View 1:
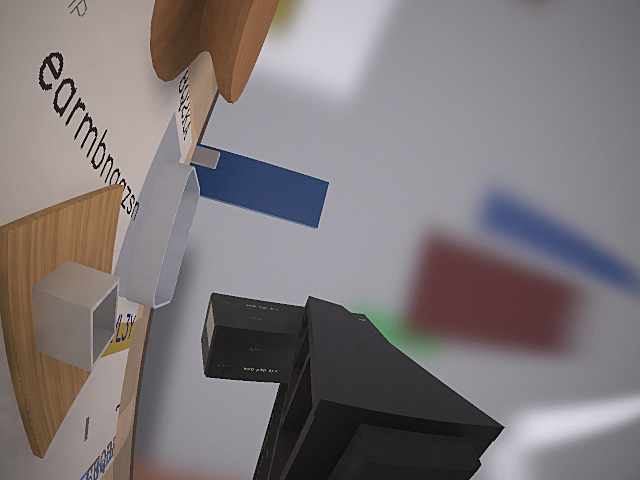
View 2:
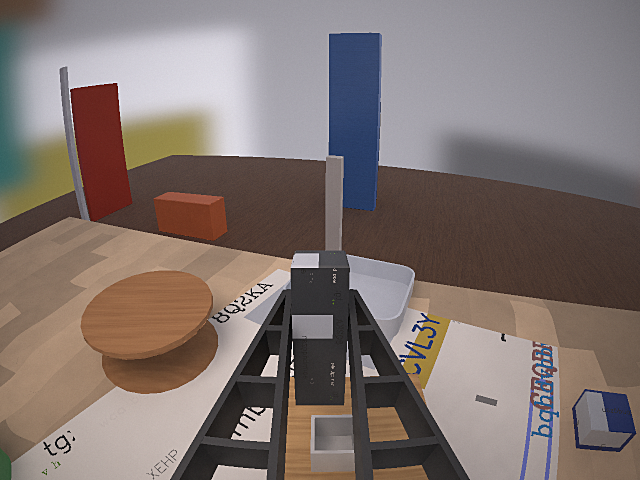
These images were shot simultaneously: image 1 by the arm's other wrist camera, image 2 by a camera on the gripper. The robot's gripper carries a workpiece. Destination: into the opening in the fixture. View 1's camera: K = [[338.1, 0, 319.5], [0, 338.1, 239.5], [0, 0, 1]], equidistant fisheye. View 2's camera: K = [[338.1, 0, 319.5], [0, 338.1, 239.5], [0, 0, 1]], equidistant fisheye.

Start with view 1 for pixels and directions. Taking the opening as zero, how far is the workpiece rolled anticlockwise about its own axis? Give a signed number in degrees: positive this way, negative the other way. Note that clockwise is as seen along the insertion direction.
0
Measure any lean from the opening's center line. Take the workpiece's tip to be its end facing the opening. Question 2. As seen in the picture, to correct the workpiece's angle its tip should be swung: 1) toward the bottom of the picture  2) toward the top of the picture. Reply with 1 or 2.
2
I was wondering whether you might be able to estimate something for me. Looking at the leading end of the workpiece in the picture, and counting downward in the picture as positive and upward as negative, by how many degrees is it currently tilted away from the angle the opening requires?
+6°
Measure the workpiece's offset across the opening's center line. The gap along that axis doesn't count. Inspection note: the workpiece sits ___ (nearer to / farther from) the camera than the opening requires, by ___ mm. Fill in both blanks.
Nearer to, 5.1 mm
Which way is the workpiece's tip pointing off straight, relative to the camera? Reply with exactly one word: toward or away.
toward
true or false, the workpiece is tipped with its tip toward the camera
true
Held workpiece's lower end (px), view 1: [206, 333]
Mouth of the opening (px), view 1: [104, 323]
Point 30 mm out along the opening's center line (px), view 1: [175, 344]
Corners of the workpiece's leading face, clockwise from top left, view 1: [210, 295], [214, 325], [204, 373], [200, 339]
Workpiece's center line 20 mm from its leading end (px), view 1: [257, 339]
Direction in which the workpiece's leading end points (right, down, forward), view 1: [-0.89, -0.20, -0.42]
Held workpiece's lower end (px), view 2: [319, 391]
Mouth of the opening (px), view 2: [334, 433]
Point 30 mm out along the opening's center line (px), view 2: [336, 404]
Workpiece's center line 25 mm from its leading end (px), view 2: [319, 352]
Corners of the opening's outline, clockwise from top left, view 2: [314, 417], [353, 417], [356, 449], [314, 450]
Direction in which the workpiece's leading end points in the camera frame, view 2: [0.00, 0.97, 0.24]
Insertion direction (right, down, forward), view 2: [0.00, 0.91, 0.42]
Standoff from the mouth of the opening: 41.4 mm
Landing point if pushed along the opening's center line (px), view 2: [319, 433]
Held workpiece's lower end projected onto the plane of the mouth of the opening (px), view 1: [105, 303]
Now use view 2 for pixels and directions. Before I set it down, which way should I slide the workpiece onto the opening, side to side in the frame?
Right
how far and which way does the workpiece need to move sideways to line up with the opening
9.0 mm right
